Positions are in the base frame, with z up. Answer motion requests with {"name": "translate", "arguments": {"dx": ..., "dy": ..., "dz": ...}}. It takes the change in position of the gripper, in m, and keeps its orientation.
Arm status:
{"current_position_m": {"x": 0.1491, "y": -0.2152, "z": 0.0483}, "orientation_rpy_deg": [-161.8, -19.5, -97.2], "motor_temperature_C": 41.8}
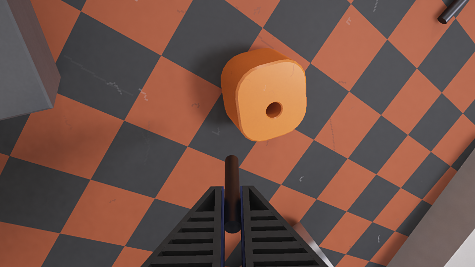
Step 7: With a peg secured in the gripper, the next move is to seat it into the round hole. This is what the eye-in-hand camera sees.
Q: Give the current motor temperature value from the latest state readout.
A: 41.8 C
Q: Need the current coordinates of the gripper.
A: {"x": 0.1491, "y": -0.2152, "z": 0.0483}
